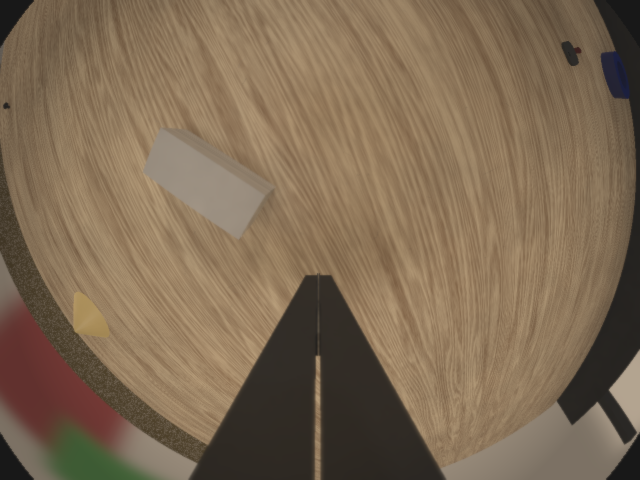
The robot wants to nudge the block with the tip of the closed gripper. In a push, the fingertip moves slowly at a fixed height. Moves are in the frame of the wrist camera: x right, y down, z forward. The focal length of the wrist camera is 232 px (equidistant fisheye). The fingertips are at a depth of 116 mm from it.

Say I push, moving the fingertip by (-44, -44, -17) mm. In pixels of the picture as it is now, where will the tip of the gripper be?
(223, 192)

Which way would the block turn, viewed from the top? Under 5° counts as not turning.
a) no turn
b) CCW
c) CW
a

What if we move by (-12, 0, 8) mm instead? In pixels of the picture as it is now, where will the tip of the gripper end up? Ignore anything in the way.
(295, 280)

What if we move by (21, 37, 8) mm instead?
(354, 342)

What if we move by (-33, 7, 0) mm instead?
(256, 296)

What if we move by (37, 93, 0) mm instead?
(375, 417)
